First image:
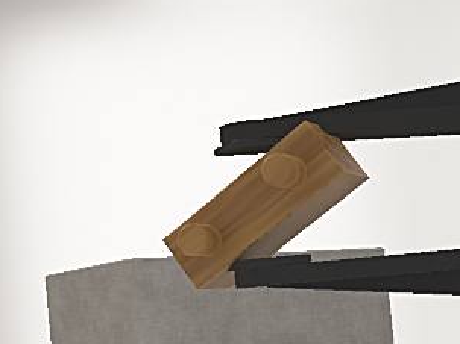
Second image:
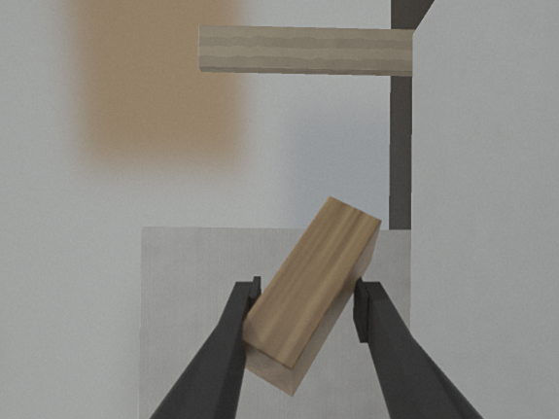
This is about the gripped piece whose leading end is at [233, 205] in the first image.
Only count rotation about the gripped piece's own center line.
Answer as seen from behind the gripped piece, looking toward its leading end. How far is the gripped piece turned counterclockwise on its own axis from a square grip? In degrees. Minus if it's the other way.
-30.8

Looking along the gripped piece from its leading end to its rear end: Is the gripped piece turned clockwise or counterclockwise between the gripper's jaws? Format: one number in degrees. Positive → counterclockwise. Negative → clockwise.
30.8
